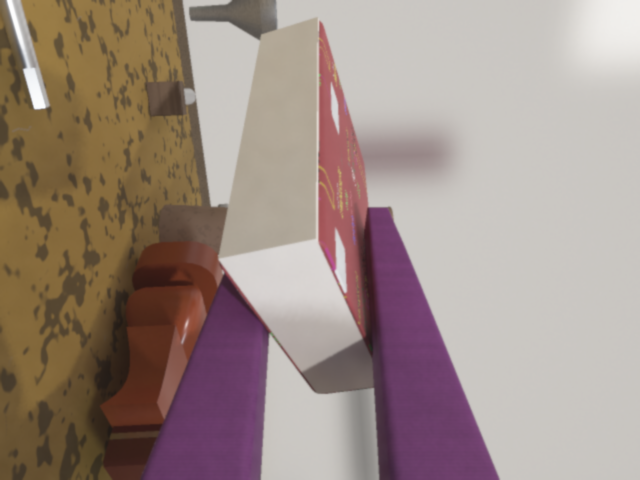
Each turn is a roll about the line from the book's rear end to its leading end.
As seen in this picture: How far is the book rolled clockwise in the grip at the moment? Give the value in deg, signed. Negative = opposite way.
-17
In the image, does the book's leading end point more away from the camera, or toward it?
Away
